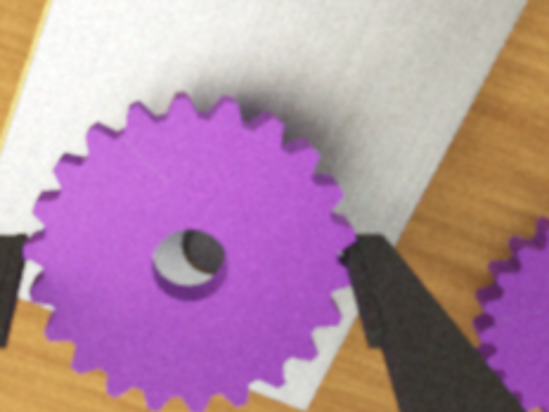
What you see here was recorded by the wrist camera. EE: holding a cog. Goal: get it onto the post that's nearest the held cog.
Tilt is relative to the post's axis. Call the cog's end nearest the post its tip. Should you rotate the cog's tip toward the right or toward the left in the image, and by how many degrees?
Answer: Toward the right, 4°
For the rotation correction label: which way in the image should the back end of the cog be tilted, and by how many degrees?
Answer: Left, 4°
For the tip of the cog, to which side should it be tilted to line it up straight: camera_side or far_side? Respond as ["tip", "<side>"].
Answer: ["tip", "camera_side"]
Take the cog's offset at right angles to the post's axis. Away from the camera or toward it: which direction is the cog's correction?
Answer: Away from the camera.
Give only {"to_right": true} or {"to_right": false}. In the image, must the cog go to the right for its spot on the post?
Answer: {"to_right": true}
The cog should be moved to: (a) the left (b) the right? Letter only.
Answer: b
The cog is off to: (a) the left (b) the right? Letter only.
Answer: a
